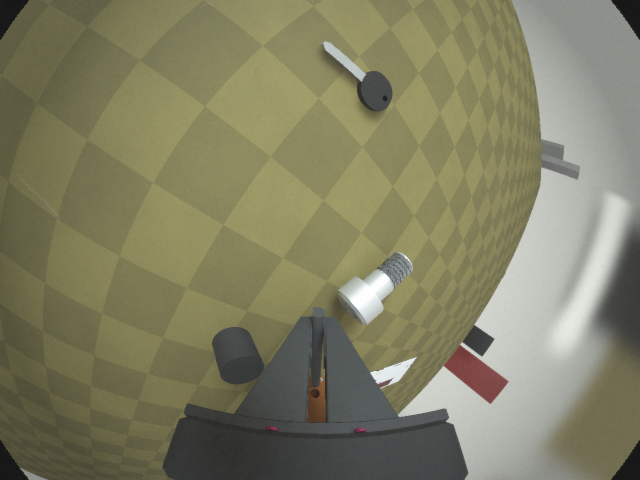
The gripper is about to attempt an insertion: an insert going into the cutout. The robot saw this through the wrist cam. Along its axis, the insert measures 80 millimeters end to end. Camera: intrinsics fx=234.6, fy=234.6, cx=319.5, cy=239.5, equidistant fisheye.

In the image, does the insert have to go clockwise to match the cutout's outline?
No.

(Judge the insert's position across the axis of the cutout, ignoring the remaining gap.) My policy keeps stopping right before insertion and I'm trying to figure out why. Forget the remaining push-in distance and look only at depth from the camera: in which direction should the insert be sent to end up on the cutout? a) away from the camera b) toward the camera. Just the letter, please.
b

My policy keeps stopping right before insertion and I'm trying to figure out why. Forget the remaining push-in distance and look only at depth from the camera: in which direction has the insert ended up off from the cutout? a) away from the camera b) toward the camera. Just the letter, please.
a
